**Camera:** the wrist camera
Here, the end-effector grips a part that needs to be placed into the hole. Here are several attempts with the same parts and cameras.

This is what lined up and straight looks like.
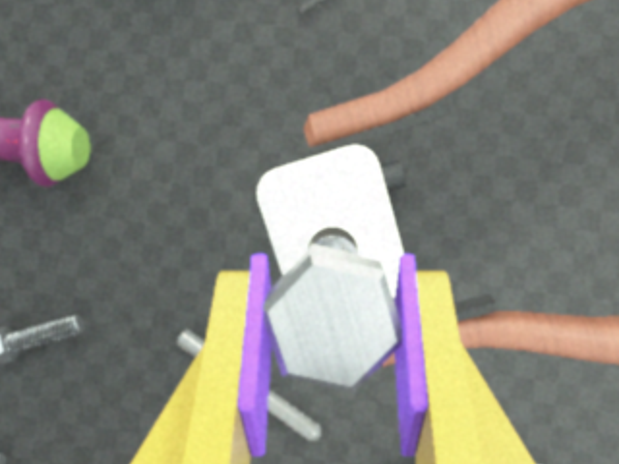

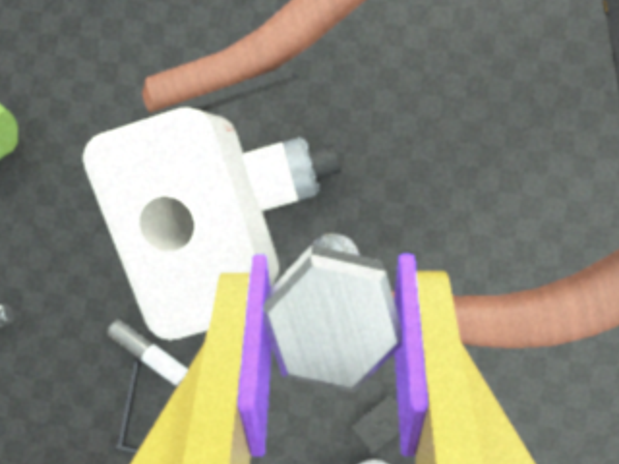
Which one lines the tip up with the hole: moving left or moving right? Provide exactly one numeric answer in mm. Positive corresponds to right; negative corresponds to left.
-31.5

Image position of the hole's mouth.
[166, 224]

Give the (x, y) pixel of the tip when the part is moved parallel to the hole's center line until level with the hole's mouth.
[332, 256]

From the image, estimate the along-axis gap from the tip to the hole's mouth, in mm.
3.4

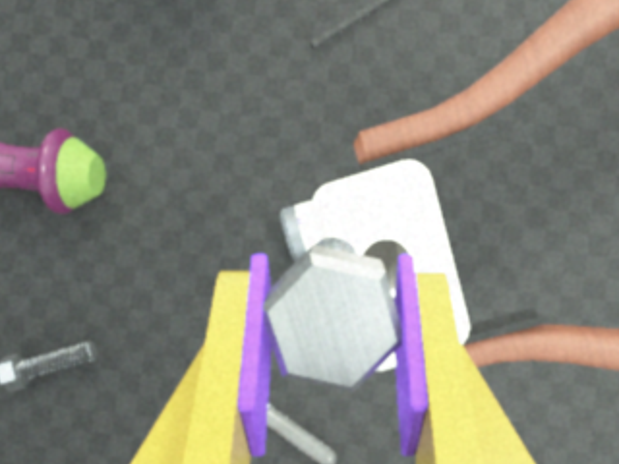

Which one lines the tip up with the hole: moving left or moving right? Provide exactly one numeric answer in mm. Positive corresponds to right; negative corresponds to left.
11.3

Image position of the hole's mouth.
[386, 264]

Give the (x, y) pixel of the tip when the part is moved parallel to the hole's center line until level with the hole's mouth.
[331, 254]

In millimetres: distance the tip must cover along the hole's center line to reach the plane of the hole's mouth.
Can't tell exactly when looking along the axis: probably 8 to 23 mm. A side view would settle it.

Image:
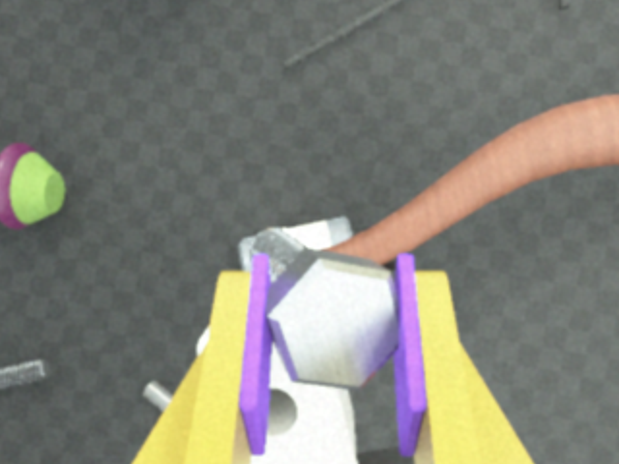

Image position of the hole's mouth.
[271, 412]

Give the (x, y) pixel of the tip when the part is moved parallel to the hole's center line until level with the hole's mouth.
[275, 252]

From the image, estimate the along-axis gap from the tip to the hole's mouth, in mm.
1.3
